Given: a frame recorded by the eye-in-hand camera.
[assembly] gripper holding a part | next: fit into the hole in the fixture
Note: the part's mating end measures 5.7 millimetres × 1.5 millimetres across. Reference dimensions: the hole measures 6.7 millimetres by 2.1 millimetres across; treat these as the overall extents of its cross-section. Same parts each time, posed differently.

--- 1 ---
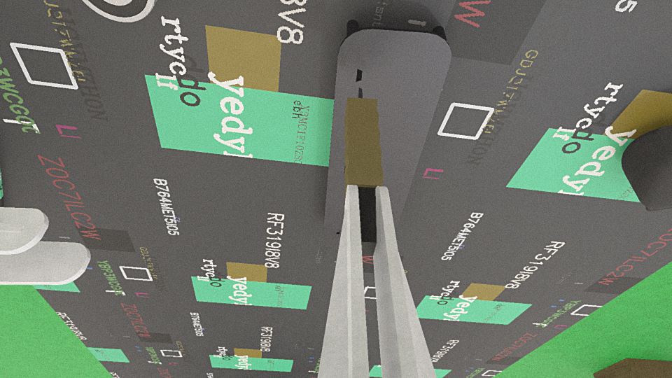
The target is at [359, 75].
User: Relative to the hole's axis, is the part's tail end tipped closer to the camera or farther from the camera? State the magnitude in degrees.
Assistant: 0 degrees
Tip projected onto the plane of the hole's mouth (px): [359, 75]

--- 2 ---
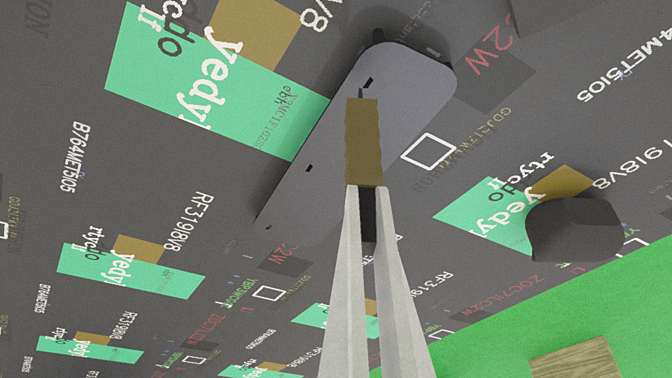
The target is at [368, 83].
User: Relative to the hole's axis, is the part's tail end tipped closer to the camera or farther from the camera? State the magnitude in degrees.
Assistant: 0 degrees
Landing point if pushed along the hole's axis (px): [358, 79]

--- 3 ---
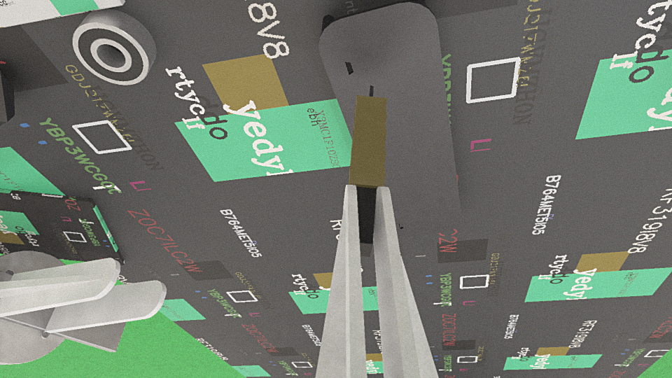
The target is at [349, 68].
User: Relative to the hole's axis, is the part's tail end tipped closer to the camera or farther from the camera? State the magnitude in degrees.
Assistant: Farther, 1 degree
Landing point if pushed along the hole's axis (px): [370, 76]

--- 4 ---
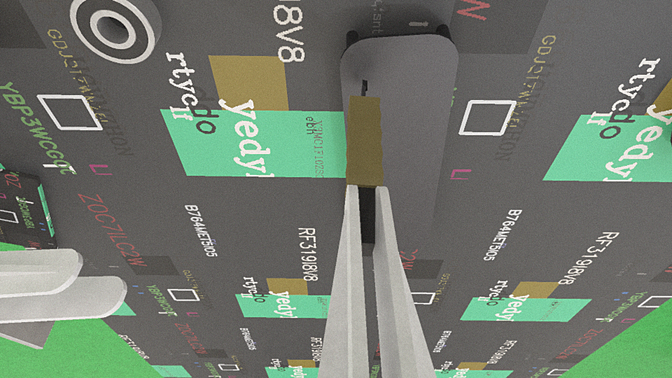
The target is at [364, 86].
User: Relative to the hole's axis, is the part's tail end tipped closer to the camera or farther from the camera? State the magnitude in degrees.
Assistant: Farther, 1 degree
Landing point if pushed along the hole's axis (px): [362, 83]

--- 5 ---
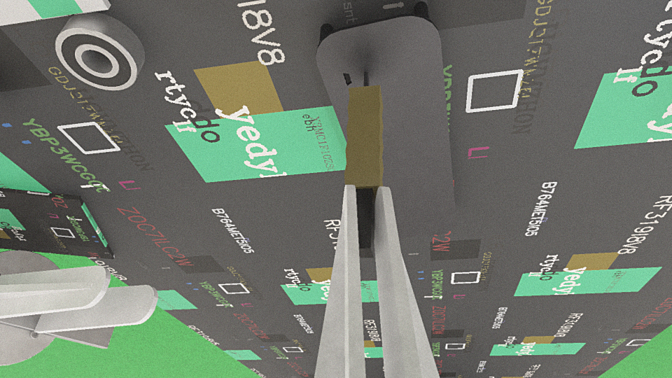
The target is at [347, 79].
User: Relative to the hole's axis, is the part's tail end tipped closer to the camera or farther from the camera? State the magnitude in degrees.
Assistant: Farther, 5 degrees
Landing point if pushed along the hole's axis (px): [366, 75]

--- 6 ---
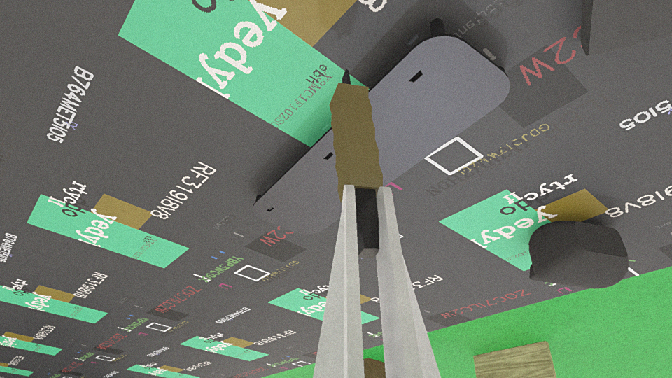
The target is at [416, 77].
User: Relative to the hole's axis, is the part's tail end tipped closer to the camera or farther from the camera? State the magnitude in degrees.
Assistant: Farther, 8 degrees
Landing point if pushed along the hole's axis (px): [345, 73]

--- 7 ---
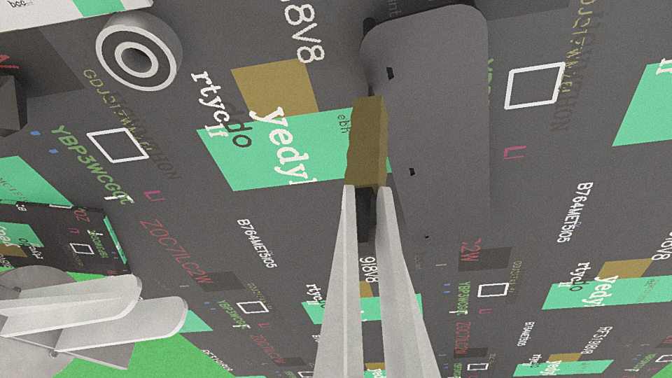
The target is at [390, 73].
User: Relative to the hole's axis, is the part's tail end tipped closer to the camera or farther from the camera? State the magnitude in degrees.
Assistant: Farther, 1 degree
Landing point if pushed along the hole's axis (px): [371, 90]

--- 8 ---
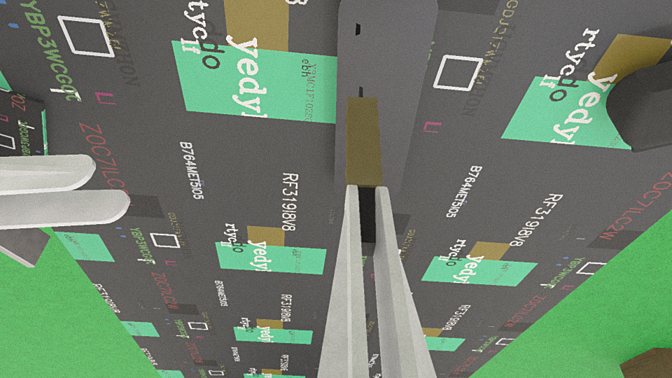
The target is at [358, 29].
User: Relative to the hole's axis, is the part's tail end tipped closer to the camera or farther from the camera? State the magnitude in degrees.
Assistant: Farther, 1 degree
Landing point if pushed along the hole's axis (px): [358, 27]
